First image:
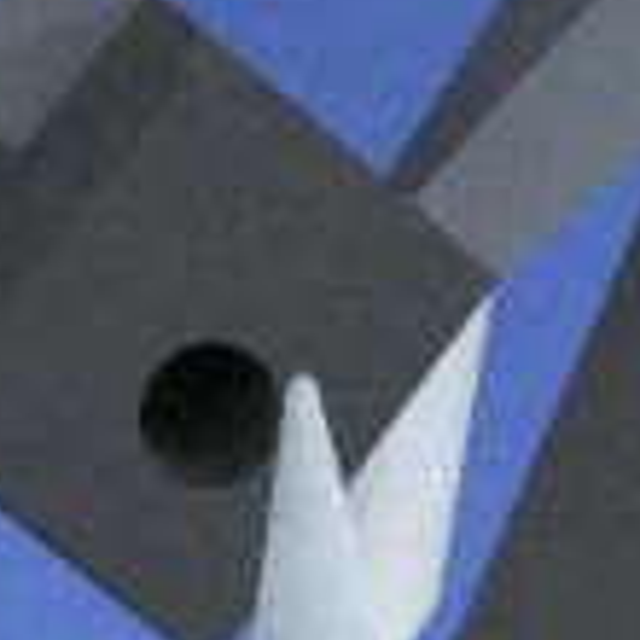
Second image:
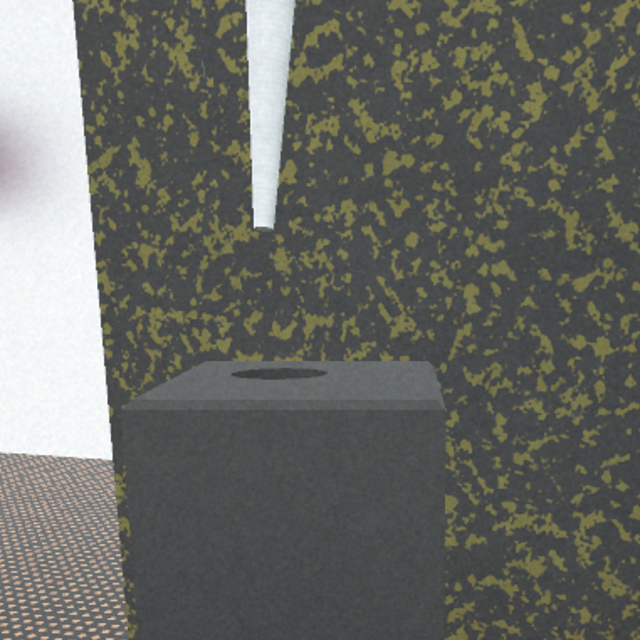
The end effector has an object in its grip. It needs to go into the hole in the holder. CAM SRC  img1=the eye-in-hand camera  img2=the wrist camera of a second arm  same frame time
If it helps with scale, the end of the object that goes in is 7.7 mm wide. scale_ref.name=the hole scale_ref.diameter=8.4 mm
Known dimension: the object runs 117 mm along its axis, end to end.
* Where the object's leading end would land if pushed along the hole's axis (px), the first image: (268, 344)
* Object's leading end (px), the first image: (301, 390)
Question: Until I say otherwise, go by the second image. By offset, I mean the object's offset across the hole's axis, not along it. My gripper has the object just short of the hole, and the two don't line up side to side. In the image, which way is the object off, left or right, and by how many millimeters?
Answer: Left, 0.9 mm
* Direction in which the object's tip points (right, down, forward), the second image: [-0.04, 1.00, 0.08]
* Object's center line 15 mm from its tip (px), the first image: (308, 492)
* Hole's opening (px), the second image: (279, 373)
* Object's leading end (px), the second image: (263, 228)
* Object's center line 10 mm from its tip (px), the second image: (267, 97)
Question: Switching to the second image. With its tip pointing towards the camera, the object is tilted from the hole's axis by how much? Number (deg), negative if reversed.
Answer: 10
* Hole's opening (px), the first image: (210, 415)
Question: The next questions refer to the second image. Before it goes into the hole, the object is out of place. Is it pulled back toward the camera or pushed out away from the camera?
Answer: Pulled back
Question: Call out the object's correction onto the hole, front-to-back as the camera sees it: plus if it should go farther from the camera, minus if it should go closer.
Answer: +5.1 mm
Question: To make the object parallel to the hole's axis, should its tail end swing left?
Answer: Yes
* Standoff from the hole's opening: 12.0 mm
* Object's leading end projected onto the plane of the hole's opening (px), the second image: (269, 380)
